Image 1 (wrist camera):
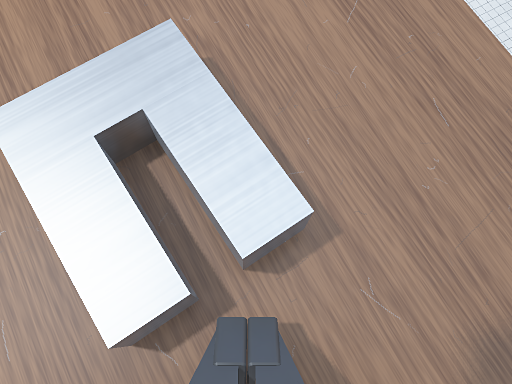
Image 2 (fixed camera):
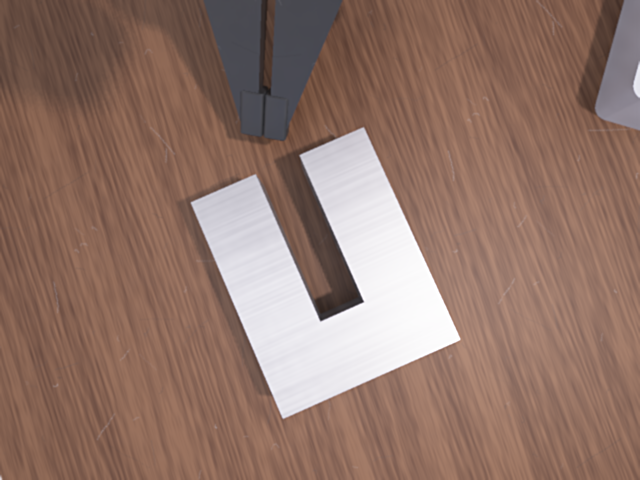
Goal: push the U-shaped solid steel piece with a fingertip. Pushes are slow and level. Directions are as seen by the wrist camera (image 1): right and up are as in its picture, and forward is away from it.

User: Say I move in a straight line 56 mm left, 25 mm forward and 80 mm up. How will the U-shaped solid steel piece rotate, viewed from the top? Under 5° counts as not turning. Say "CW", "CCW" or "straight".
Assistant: straight

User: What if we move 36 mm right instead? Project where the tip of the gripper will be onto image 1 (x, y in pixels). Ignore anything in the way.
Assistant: (358, 327)
